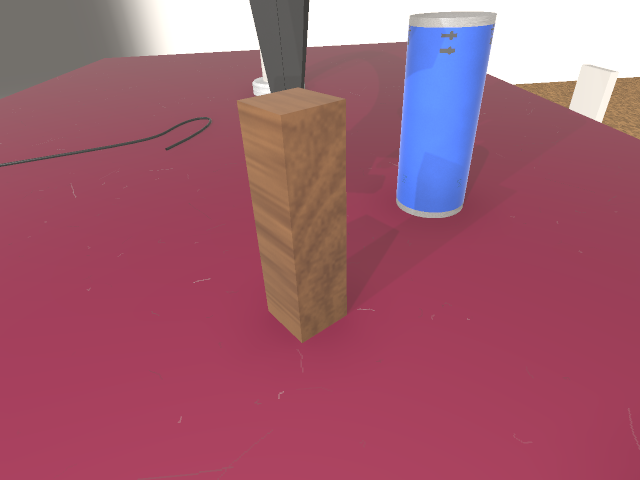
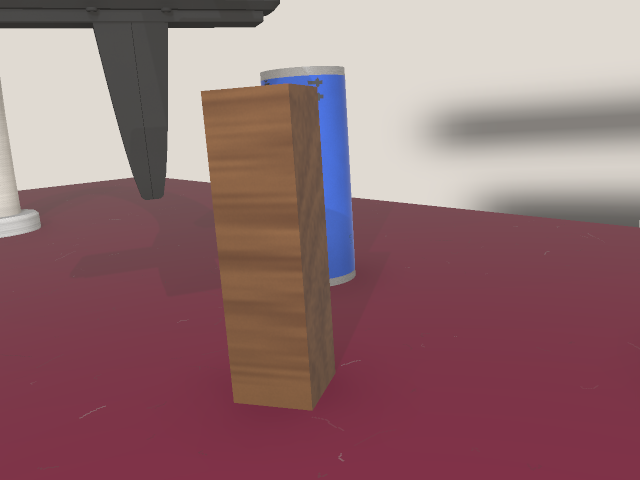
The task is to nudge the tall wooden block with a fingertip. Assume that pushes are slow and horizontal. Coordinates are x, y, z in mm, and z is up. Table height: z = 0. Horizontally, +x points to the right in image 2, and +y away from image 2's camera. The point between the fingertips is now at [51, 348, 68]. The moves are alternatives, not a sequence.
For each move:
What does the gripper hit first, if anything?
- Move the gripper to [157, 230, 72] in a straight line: The tall wooden block
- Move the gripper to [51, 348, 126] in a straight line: Nothing
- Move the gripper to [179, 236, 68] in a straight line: The tall wooden block
